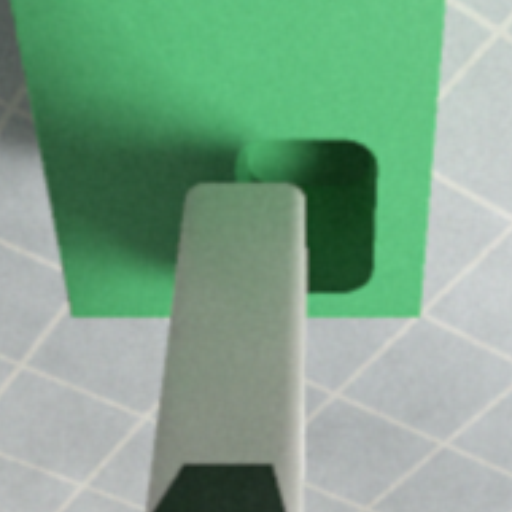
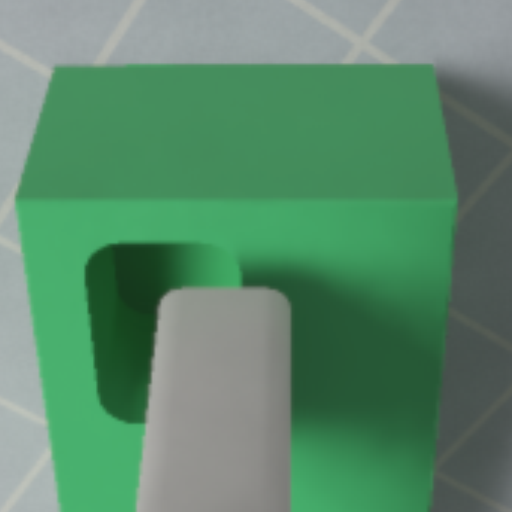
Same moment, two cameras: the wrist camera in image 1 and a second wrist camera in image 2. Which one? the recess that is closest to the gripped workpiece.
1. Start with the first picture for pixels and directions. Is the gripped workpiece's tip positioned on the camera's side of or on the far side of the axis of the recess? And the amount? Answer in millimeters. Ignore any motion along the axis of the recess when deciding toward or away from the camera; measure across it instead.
0.8 mm to the far side
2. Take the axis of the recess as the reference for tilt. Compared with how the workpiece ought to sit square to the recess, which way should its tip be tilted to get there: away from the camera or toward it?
Toward it
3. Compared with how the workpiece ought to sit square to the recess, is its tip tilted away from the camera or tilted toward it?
Away from the camera
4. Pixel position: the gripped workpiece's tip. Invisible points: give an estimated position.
[247, 252]
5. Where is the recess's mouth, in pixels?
[306, 220]
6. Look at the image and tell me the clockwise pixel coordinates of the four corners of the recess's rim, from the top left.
[232, 138], [379, 138], [373, 294], [242, 293]
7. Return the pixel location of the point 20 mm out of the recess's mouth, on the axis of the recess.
[305, 318]
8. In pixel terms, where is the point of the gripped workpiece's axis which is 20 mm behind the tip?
[241, 352]
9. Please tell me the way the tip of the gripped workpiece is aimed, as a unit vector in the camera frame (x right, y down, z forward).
[0.00, -0.66, 0.75]
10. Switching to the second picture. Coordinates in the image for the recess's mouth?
[166, 338]
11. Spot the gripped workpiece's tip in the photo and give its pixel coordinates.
[227, 365]
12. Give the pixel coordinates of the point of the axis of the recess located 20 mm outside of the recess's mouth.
[155, 437]
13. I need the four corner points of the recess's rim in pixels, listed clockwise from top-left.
[80, 242], [240, 242], [245, 424], [101, 424]
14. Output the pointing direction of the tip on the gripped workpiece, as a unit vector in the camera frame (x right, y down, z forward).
[0.00, -0.66, 0.75]
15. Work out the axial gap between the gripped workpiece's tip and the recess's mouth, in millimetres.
6.5
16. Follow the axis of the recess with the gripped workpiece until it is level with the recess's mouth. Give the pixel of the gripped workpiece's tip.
[229, 335]
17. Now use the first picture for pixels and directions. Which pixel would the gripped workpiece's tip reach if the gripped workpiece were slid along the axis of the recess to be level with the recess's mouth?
[249, 222]
